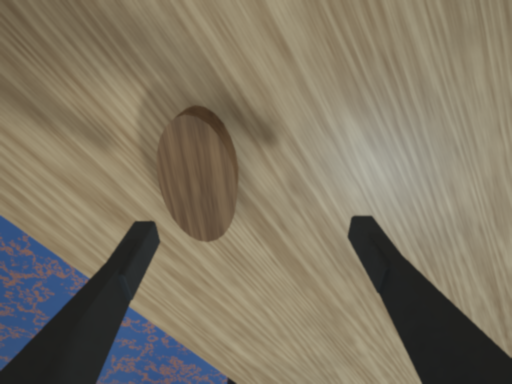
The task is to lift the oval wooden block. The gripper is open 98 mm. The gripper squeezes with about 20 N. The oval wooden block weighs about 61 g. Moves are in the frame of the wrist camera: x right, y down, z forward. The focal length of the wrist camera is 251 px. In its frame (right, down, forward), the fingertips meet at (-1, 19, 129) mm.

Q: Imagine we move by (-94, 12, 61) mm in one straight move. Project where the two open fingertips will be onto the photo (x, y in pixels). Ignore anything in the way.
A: (65, 235) and (195, 232)

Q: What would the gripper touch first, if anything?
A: The oval wooden block

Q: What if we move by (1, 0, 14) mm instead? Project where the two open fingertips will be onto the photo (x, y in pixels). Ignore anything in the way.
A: (170, 228) and (342, 223)

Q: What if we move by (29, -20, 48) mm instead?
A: (225, 193) and (363, 189)

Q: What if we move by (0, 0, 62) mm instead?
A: (190, 219) and (318, 215)

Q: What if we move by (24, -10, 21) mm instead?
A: (211, 210) and (375, 206)
